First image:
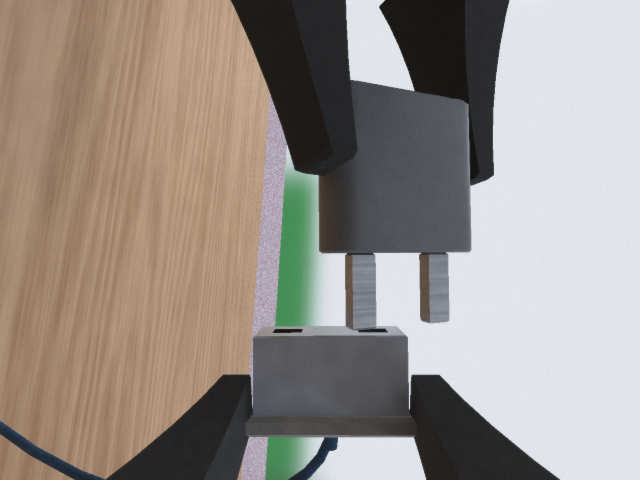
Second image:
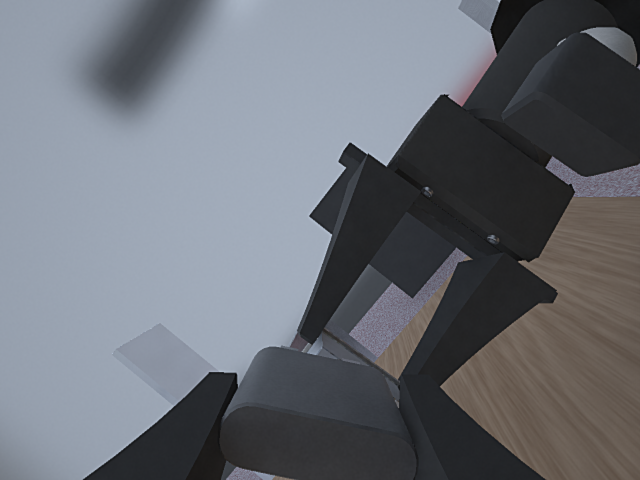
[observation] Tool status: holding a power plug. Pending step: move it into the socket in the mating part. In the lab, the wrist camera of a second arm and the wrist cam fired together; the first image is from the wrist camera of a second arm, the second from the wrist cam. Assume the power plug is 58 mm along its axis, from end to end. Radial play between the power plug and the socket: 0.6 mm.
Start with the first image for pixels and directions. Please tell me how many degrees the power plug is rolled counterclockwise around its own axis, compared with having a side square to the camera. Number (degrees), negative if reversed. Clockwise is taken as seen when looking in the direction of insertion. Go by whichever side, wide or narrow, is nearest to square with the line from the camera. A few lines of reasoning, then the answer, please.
Across its leading end, its midline runs from (349, 329) to (444, 321)
Square to the camera, that would run from (343, 323) to (458, 326)
So it's rolled about 34° counterclockwise
Answer: +34
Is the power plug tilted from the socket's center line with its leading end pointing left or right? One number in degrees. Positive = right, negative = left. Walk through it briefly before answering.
Leading end at (399, 325)
50 mm back along its center line: (396, 129)
If it were straight, that would be at (396, 129)
The difference has a component of 0.0 px left
At about 3.95 px/mm, that's 0.0 / 3.95 = 0.0 mm
Its back end leans asin(0.0 / 50) = 0° that way
Answer: 0
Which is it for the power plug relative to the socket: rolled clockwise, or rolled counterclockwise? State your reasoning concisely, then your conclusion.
Across its leading end, its midline runs from (349, 329) to (444, 321)
Matched to the socket, that would run from (343, 325) to (456, 324)
So it's rolled about 24° counterclockwise
Answer: counterclockwise
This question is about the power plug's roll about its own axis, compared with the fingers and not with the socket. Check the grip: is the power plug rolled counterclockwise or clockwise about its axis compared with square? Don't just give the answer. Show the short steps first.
Across its leading end, its midline runs from (349, 329) to (444, 321)
Square in the fingers, that would run from (355, 331) to (436, 319)
So it's rolled about 11° clockwise
Answer: clockwise
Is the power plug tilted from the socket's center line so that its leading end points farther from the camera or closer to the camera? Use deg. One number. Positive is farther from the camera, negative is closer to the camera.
0
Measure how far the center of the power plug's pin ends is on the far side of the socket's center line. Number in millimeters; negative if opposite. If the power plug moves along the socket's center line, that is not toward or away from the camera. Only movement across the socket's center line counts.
-1.4
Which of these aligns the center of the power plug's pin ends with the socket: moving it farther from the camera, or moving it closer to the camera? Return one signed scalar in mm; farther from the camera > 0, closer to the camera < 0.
+1.4
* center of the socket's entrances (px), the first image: (330, 330)
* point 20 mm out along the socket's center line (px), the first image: (329, 253)
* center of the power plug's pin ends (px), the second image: (319, 358)
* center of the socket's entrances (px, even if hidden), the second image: (353, 391)
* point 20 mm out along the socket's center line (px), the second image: (359, 419)
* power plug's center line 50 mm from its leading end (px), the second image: (318, 432)
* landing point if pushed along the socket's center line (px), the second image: (319, 356)
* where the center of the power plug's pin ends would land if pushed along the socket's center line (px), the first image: (399, 332)
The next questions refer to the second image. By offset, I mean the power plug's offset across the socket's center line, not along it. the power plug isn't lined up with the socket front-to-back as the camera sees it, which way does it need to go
back, away from the camera
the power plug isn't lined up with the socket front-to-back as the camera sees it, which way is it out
forward, toward the camera
